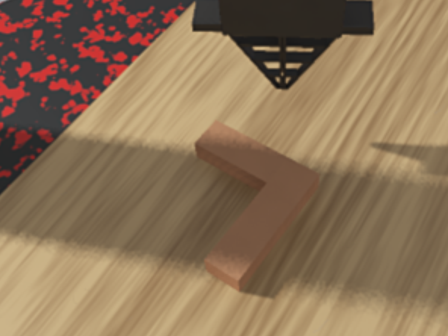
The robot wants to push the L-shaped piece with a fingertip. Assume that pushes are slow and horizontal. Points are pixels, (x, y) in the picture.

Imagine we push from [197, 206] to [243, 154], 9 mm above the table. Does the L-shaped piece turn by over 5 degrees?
Yes.
